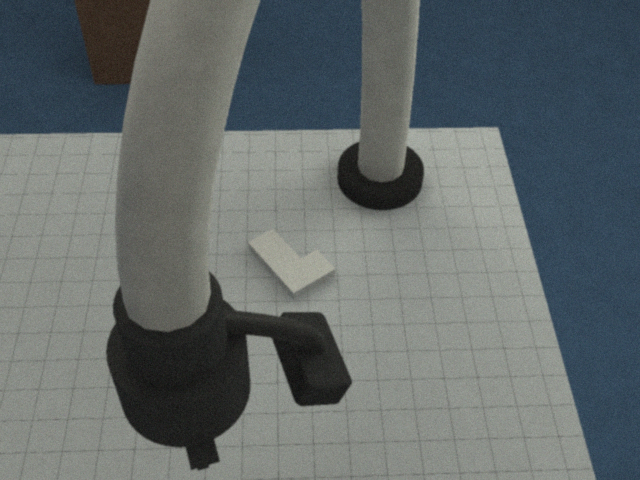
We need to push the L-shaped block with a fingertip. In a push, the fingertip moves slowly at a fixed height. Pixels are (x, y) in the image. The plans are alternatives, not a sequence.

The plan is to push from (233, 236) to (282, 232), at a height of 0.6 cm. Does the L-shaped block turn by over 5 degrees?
Yes.

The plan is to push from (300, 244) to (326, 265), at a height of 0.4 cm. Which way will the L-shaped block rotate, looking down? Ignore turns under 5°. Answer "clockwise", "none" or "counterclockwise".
clockwise

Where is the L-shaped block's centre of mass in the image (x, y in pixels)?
(290, 264)

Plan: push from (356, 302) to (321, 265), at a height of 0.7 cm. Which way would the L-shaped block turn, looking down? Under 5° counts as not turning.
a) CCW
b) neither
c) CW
a

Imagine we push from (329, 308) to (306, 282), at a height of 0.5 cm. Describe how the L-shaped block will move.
It slides along with almost no turn.

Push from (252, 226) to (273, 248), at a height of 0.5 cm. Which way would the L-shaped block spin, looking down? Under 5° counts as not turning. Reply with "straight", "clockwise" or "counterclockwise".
straight
